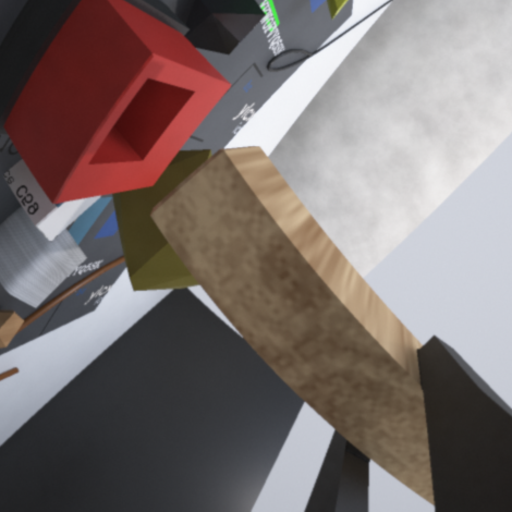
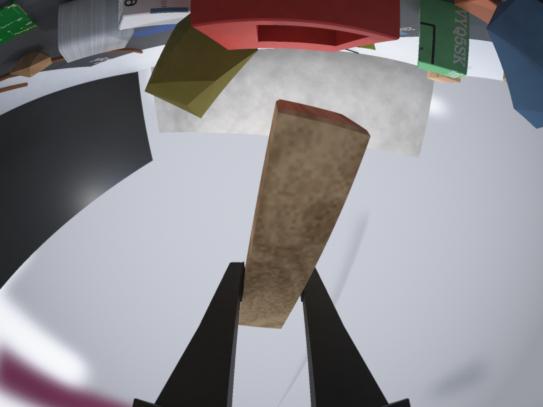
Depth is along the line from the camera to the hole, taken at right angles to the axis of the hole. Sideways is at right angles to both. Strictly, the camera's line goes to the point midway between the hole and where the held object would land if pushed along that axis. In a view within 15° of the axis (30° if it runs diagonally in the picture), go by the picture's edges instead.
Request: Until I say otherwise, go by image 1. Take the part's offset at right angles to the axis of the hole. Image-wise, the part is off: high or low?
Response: High
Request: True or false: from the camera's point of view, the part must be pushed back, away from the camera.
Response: True
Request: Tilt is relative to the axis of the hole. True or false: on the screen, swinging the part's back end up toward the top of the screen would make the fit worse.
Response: False
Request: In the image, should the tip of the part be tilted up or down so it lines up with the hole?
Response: down
